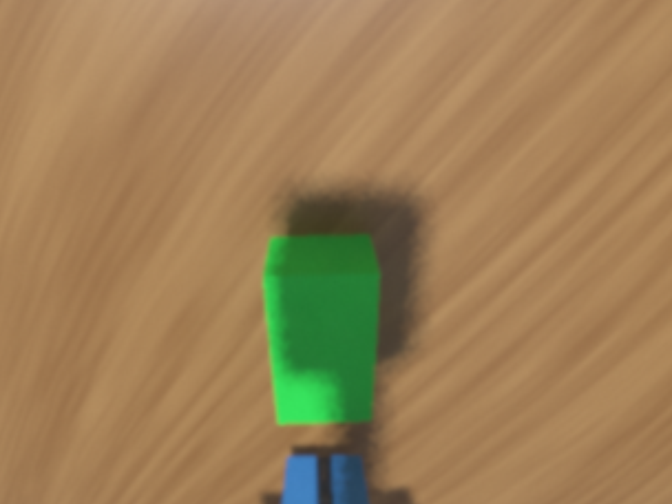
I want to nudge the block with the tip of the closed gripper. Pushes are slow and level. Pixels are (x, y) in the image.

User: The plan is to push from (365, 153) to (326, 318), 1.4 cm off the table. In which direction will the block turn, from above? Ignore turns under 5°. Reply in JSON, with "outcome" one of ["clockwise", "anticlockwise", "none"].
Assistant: {"outcome": "none"}
